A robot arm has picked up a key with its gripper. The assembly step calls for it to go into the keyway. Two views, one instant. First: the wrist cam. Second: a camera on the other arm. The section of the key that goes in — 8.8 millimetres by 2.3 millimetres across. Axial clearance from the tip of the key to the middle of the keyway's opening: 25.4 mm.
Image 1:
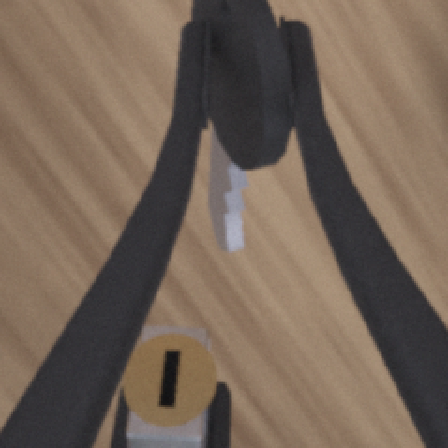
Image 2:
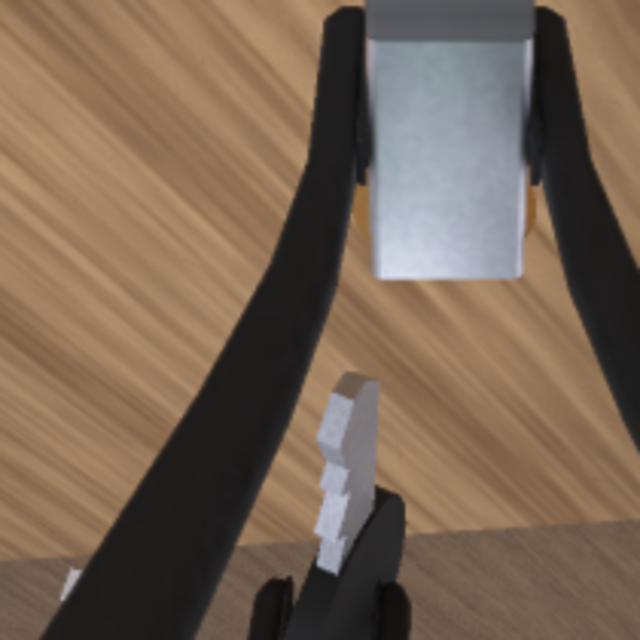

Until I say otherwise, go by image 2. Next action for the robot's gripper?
Swing the key's tail end 3 degrees right, pivoting on its tip. Roll it 23 degrees clockwise, as seen from its tail end. Shift the key 8 mm right and 5 mm to the near side. Then push it straight in.
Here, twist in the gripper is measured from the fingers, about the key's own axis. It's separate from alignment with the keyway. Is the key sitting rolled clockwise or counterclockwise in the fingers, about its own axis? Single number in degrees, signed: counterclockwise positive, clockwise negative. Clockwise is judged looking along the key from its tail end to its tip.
21
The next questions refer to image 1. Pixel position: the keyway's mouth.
[170, 377]
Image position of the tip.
[224, 240]
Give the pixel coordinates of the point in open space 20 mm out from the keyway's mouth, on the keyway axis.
[164, 293]
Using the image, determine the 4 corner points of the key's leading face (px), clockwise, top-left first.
[214, 235], [228, 231], [235, 245], [220, 249]
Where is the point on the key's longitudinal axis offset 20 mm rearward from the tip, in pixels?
[231, 138]
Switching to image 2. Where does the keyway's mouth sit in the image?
[444, 202]
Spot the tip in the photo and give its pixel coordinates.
[349, 386]
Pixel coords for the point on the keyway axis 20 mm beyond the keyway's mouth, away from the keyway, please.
[442, 387]
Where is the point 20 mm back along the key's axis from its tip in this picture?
[344, 536]
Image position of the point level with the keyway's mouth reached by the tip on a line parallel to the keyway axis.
[342, 162]
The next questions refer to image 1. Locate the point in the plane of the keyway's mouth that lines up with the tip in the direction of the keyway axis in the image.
[225, 348]
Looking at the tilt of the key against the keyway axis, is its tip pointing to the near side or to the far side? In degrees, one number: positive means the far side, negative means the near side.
1
